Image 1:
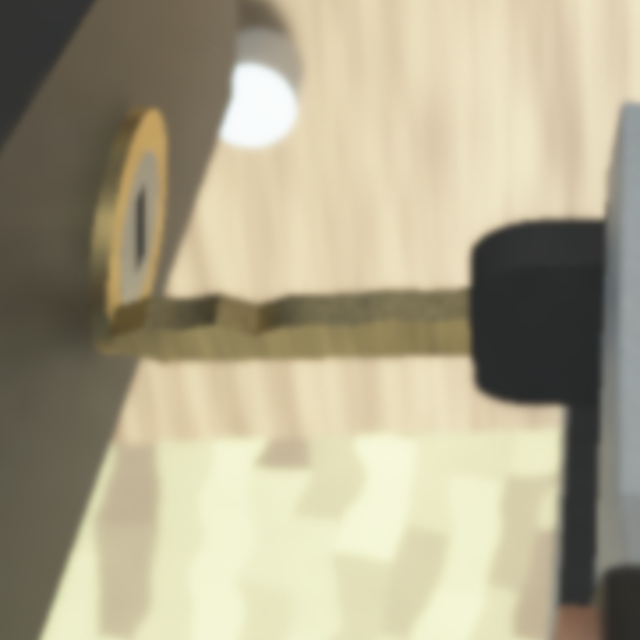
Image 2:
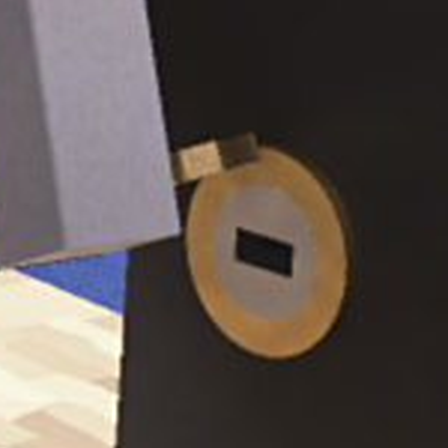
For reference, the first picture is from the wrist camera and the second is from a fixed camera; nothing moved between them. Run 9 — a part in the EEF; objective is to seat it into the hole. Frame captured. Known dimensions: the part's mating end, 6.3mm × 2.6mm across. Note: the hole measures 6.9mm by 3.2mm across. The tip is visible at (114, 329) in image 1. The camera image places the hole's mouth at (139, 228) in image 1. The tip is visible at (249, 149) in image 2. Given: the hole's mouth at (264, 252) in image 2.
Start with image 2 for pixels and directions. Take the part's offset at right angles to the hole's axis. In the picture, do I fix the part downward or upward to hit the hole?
Fix it downward in the picture.
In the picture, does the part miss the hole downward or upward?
It misses upward in the picture.
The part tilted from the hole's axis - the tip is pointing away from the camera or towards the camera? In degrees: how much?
5 degrees away
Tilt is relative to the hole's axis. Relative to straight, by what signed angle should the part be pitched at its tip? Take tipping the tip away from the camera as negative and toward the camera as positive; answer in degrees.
+5°
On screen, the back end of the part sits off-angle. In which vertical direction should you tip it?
Up
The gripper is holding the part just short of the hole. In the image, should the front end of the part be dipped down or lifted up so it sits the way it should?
down
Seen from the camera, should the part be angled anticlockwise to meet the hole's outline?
No
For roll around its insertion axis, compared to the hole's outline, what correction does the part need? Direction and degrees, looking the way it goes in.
Clockwise 25°
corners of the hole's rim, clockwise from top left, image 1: (144, 180), (144, 252), (135, 276), (134, 203)
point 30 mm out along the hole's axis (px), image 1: (515, 254)
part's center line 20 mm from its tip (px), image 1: (385, 323)
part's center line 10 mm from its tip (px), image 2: (179, 167)
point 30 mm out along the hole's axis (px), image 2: (9, 314)
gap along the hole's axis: 0.3 mm
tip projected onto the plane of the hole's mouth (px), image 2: (251, 148)
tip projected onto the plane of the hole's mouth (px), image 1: (110, 328)
